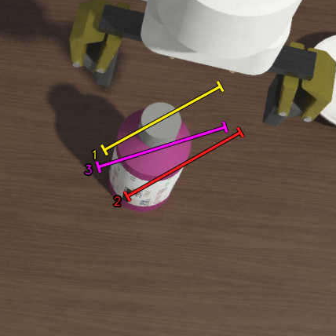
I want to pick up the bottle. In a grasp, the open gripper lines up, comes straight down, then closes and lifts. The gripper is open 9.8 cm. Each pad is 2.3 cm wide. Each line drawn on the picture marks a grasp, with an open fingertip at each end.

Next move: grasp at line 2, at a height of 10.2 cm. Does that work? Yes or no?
No
